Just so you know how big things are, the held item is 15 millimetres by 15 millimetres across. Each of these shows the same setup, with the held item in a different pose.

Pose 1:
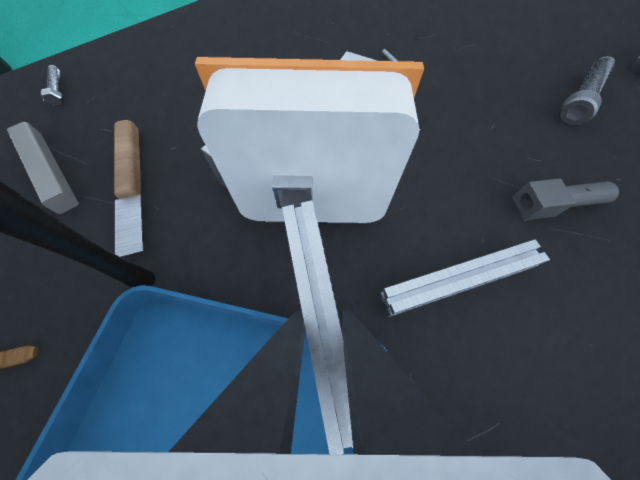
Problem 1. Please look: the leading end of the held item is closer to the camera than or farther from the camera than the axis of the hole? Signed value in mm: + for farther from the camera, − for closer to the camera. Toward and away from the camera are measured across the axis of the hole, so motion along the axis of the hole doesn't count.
-3.4
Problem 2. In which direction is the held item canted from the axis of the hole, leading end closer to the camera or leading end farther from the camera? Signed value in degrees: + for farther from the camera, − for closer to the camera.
-8.8
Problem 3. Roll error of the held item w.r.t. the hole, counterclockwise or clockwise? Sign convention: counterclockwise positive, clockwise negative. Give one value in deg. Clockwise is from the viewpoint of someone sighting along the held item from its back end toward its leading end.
5.6
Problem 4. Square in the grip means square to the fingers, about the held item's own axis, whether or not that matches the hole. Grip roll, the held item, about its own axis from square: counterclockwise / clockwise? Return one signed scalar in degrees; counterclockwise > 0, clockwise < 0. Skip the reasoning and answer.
3.7
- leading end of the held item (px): (299, 209)

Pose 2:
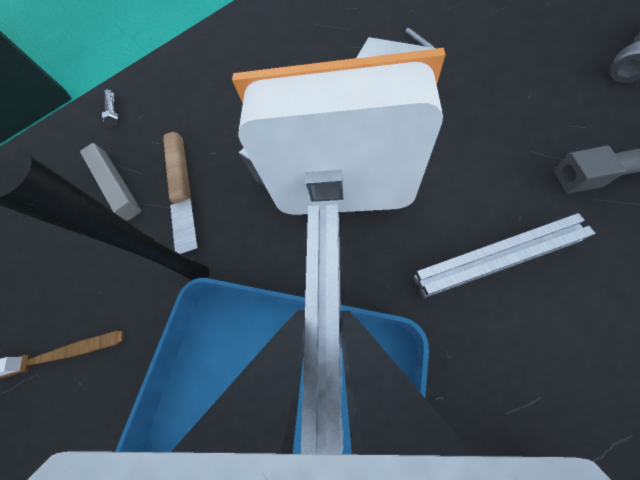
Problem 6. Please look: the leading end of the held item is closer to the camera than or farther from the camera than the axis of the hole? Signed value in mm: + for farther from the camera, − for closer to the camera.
-4.2
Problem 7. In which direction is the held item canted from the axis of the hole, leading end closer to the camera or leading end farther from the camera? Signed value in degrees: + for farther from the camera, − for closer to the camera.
0.0
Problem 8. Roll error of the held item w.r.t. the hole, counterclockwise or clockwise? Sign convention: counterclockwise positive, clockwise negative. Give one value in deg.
-0.4
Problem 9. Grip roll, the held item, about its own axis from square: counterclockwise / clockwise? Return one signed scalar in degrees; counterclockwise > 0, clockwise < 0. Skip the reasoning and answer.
6.7
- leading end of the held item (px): (324, 212)

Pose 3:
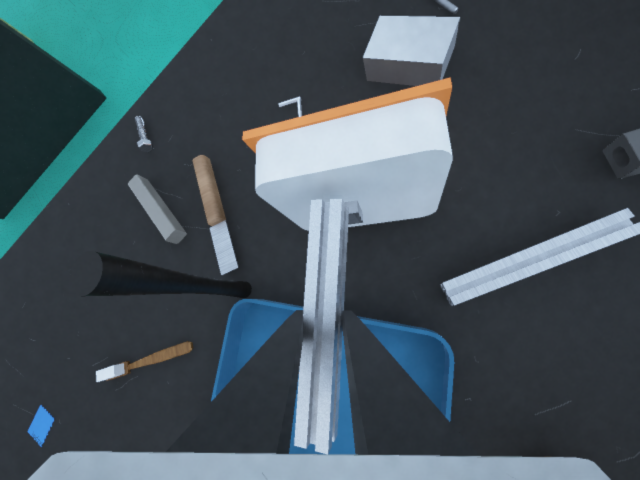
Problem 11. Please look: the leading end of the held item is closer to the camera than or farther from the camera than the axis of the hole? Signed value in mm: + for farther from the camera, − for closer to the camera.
-30.8
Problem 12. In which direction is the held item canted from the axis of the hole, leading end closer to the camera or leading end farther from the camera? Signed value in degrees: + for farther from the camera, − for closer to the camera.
-5.6
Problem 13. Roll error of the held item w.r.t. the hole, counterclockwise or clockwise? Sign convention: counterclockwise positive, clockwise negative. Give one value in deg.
0.9
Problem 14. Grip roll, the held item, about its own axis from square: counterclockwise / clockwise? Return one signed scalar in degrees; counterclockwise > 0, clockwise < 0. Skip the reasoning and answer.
17.7
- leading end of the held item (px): (330, 204)

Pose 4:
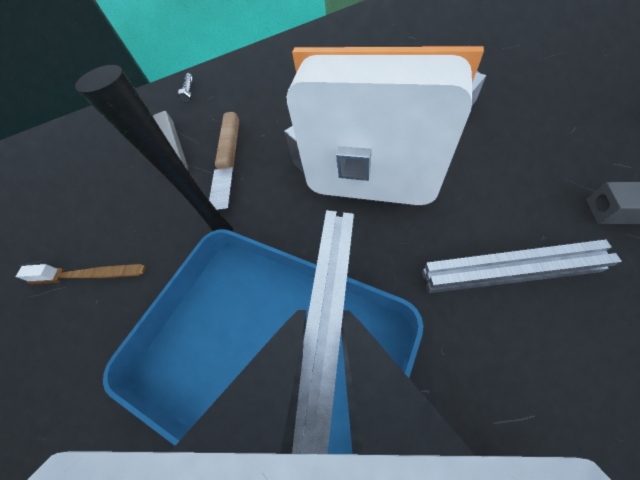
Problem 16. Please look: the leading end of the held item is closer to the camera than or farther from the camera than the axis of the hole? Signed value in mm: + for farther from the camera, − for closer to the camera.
2.9
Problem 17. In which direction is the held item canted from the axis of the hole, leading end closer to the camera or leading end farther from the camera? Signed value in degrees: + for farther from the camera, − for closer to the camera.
3.0
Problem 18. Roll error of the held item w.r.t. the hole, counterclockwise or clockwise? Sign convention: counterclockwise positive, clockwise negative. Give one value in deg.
-7.3
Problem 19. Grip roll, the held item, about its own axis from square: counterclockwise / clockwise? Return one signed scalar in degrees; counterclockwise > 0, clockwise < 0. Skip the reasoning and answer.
-0.8
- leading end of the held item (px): (339, 220)

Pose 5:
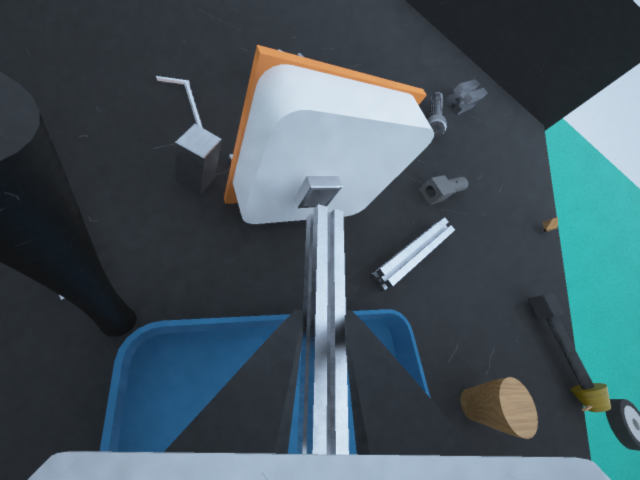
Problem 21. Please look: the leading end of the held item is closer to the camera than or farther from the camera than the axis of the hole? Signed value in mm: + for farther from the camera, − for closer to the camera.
1.4
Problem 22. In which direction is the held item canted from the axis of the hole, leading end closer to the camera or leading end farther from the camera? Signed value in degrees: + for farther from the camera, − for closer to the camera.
8.9
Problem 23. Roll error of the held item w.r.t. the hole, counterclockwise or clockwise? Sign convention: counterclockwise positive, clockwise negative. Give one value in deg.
-0.8
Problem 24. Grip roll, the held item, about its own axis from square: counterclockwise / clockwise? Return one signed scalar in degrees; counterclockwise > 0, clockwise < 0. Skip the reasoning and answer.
-26.4
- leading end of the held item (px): (324, 214)

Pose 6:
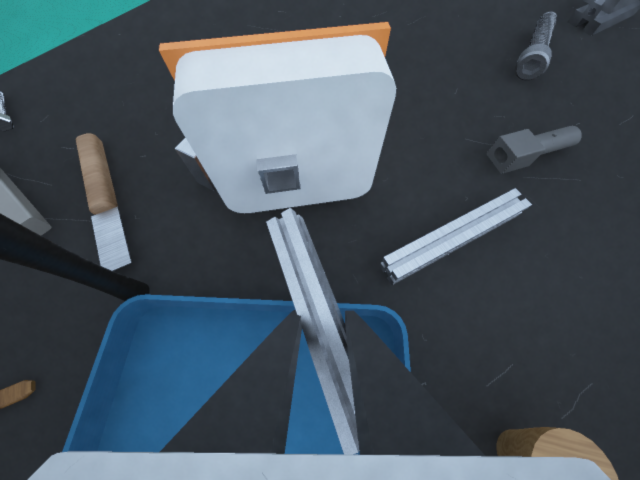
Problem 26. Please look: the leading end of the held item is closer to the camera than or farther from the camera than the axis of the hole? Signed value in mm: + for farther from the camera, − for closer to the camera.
11.7
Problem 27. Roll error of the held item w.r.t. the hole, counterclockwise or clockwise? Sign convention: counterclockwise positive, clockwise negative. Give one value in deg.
23.0
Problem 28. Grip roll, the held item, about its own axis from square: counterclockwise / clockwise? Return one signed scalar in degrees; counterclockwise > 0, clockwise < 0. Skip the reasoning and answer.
23.0
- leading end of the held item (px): (285, 219)
